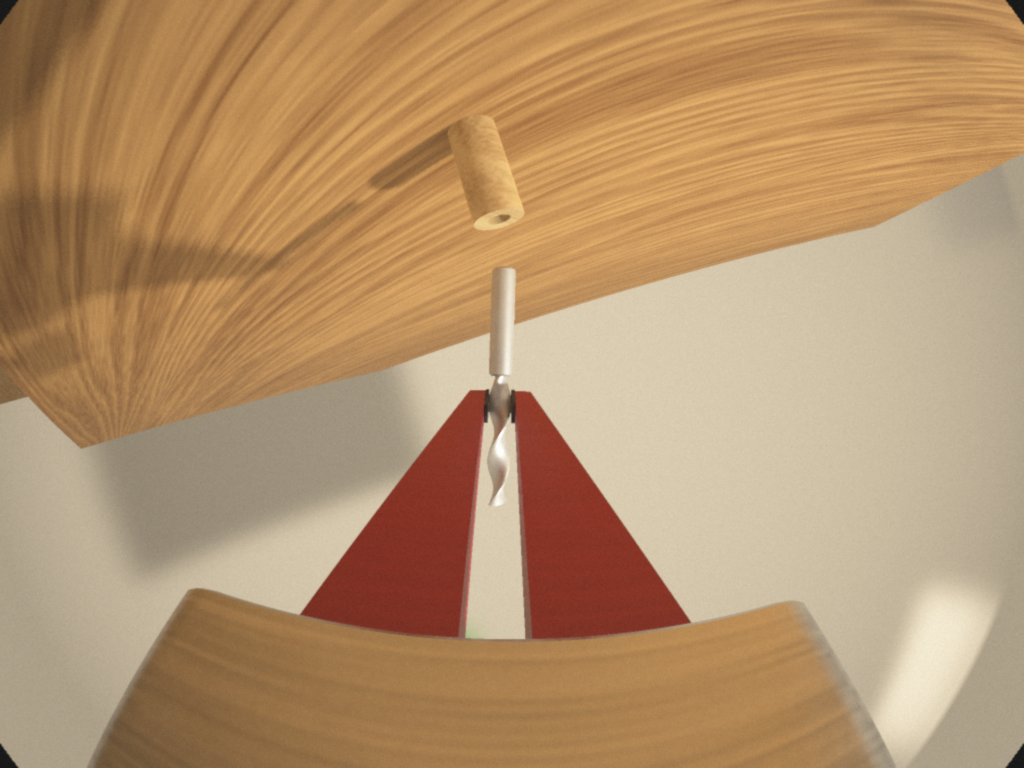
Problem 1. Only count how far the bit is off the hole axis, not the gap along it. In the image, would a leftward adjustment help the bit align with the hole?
No
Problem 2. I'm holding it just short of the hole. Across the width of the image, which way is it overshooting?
To the left.
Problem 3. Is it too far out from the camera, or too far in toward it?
Too far out from the camera, 2.0 mm.
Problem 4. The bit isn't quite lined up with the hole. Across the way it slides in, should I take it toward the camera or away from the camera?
toward
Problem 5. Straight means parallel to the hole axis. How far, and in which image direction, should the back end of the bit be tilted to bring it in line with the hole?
17° to the right
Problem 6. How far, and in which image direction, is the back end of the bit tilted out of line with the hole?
17° to the left
